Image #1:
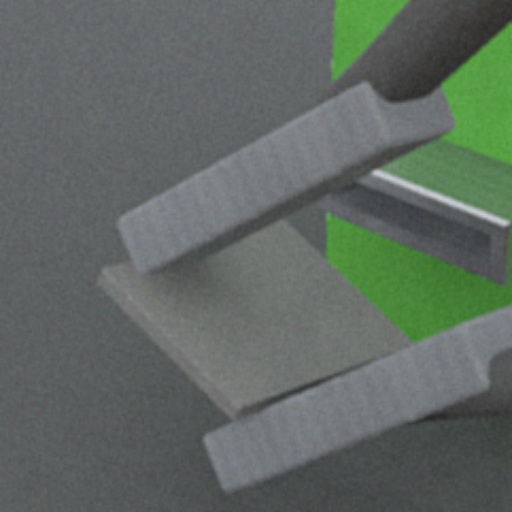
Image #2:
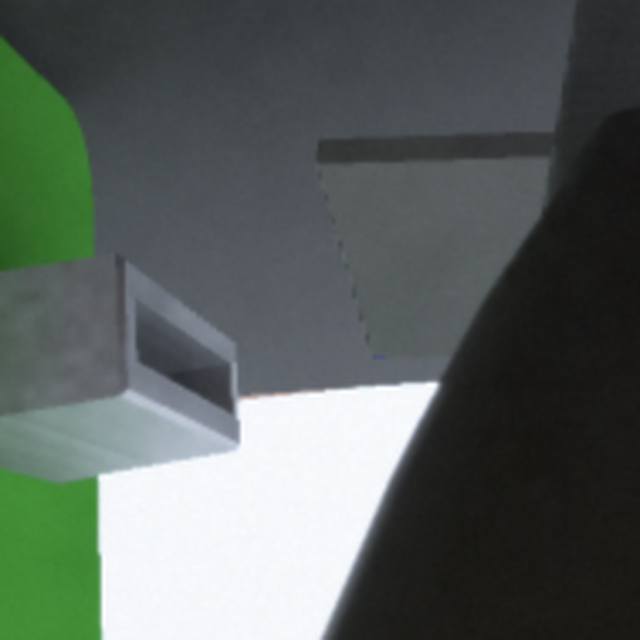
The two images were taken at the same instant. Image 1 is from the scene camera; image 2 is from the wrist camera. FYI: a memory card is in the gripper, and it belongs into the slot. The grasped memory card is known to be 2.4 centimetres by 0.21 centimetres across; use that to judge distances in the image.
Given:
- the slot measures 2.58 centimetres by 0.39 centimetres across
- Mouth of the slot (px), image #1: [408, 216]
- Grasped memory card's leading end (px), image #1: [345, 286]
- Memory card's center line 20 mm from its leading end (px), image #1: [236, 321]
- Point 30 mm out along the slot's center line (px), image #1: [238, 295]
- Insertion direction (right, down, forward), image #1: [0.70, -0.36, 0.62]
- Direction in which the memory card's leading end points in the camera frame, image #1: [0.66, -0.26, 0.71]
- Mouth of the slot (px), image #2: [189, 362]
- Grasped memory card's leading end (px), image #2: [346, 256]
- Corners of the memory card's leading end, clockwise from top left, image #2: [318, 139], [374, 334], [371, 358], [314, 164]
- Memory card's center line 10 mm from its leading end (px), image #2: [487, 251]
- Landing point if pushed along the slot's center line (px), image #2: [186, 283]
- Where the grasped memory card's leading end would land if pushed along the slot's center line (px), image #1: [405, 257]
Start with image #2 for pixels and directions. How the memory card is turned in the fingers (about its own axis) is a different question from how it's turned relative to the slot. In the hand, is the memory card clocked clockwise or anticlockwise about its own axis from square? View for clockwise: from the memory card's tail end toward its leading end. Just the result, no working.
Anticlockwise
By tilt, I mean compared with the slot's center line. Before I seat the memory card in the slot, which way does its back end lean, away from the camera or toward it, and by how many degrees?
Toward the camera, by 4 degrees.
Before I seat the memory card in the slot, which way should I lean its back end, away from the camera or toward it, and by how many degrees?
Away from the camera, by 4 degrees.
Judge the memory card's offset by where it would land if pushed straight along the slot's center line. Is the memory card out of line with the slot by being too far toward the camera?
No
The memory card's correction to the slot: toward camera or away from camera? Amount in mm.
Toward camera, 1 mm.
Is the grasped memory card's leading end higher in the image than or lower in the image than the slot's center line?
Higher
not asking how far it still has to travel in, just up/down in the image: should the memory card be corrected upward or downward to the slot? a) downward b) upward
a
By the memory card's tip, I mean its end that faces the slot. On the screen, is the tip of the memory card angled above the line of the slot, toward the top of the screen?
Yes
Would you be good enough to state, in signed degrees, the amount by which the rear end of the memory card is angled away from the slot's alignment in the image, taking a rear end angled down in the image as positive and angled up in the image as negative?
+7°
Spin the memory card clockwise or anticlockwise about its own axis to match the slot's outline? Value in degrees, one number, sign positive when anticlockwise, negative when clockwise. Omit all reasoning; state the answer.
22
